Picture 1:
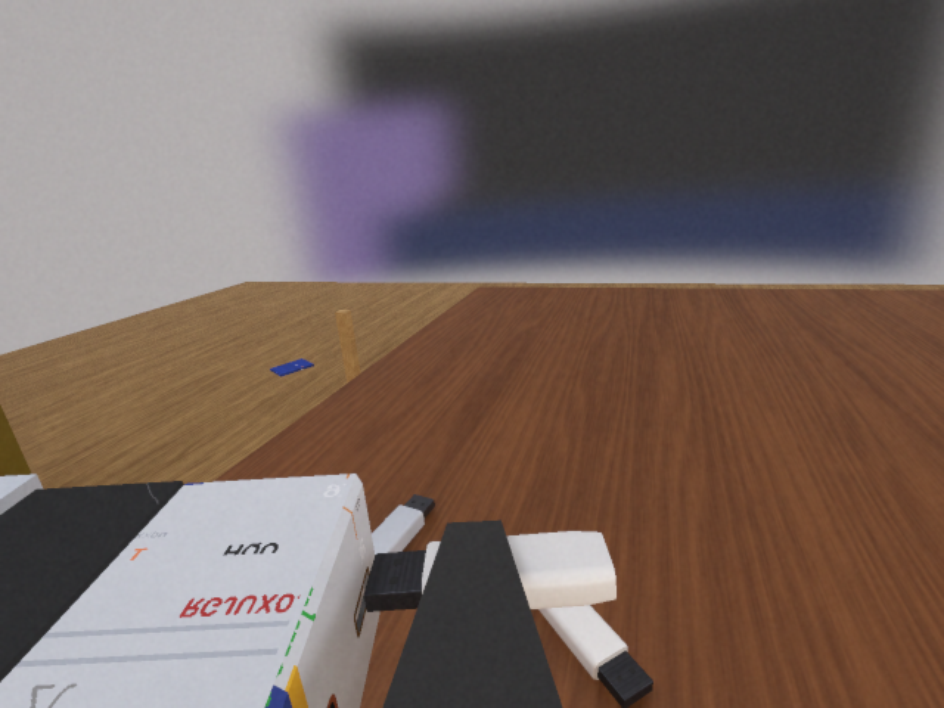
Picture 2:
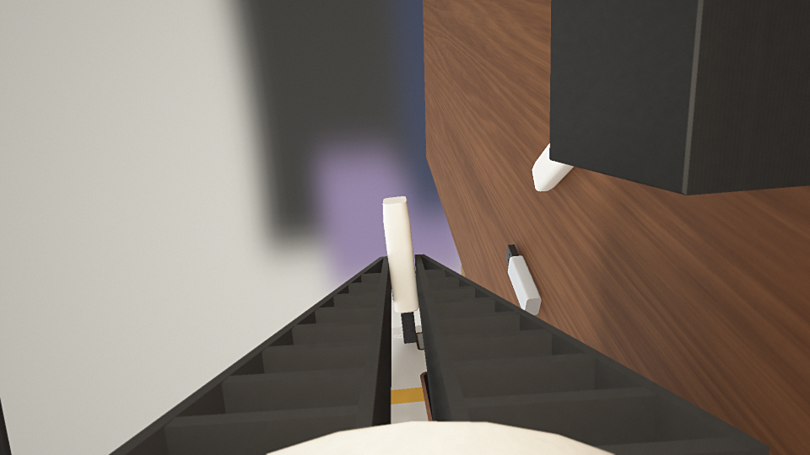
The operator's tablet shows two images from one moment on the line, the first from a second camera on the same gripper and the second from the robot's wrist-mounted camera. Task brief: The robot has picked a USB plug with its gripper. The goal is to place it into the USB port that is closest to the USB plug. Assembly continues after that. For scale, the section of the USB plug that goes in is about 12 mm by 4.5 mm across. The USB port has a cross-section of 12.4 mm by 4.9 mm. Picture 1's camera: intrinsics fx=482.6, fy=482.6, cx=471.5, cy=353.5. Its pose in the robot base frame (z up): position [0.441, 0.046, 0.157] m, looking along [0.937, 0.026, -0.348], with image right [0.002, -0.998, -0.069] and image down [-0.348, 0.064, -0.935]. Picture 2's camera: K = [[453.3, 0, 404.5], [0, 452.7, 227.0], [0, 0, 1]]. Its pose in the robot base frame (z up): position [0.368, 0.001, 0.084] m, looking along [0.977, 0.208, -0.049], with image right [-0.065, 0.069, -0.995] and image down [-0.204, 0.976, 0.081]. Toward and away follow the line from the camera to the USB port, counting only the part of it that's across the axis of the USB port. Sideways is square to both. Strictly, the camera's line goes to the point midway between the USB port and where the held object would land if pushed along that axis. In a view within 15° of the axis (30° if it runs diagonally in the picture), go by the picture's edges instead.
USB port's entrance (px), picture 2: [425, 340]
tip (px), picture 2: [409, 335]

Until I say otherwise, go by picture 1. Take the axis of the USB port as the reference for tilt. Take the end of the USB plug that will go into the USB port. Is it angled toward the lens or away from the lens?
Away from the lens

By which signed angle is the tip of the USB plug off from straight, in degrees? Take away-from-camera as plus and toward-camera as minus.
+2°
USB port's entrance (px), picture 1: [363, 600]
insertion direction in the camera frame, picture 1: [-1.00, 0.06, 0.03]
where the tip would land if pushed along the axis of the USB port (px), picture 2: [410, 342]
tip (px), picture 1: [371, 581]
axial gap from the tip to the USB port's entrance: 3 mm
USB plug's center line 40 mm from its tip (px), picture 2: [397, 228]

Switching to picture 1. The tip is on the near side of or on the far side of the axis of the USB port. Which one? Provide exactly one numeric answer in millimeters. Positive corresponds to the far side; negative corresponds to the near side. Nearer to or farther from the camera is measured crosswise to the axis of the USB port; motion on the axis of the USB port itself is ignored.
-4

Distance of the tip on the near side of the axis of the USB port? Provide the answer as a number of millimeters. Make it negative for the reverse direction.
4
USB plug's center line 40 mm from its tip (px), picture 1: [560, 567]
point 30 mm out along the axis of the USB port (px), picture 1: [501, 593]
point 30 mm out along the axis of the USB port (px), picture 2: [419, 261]
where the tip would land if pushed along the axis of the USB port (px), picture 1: [359, 582]
